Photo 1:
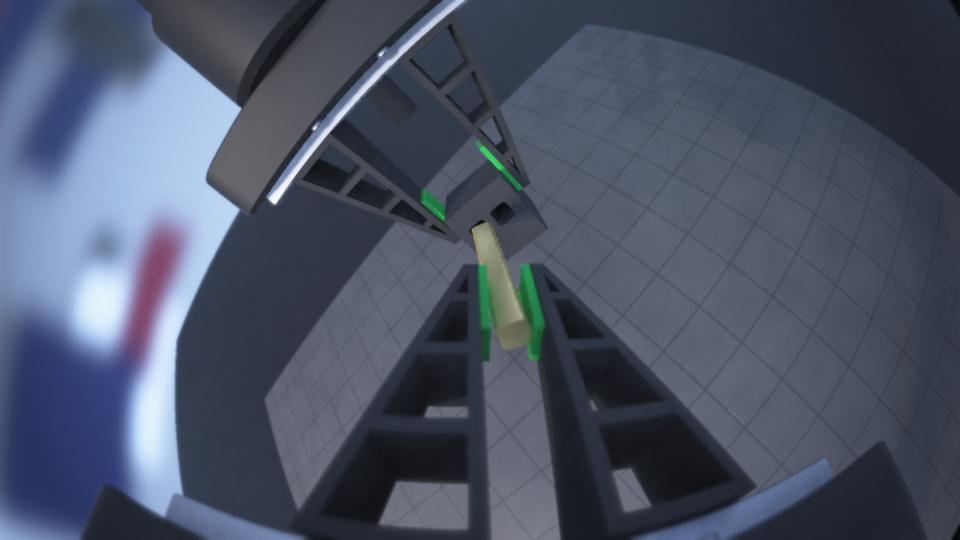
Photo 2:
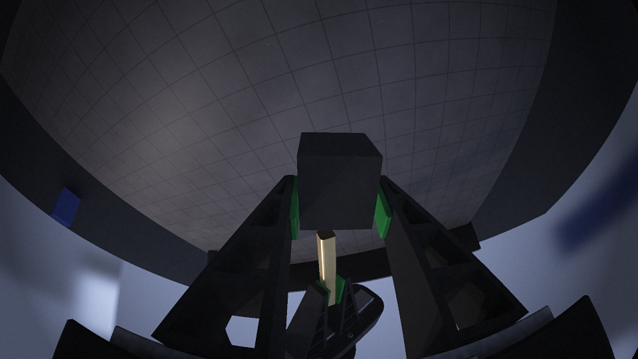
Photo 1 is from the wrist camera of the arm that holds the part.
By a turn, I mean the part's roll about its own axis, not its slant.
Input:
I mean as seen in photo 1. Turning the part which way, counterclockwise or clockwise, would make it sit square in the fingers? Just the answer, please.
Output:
clockwise
